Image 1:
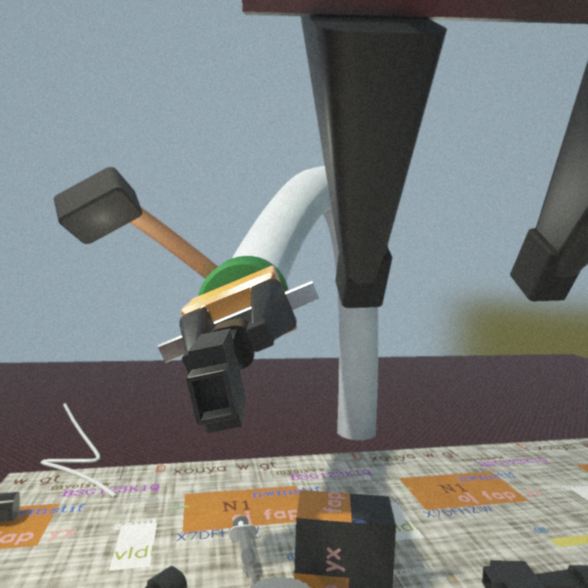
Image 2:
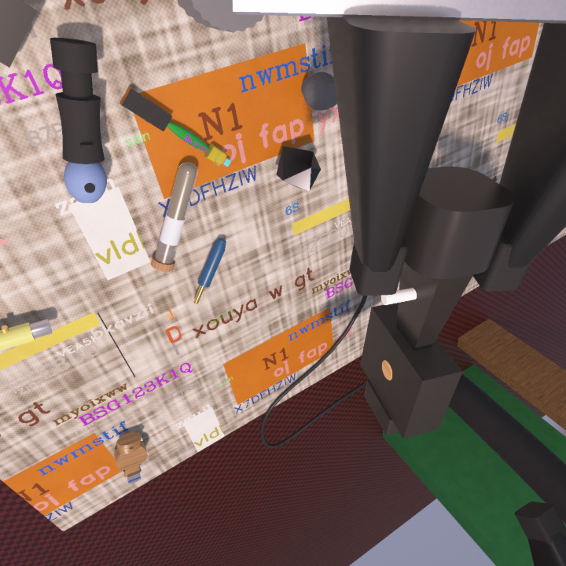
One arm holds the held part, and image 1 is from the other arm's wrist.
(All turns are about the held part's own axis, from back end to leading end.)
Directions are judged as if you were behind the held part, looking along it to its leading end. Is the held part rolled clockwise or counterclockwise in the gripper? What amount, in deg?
Counterclockwise, 11 degrees
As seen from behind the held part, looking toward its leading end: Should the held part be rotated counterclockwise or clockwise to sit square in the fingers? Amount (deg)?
Clockwise, 11 degrees
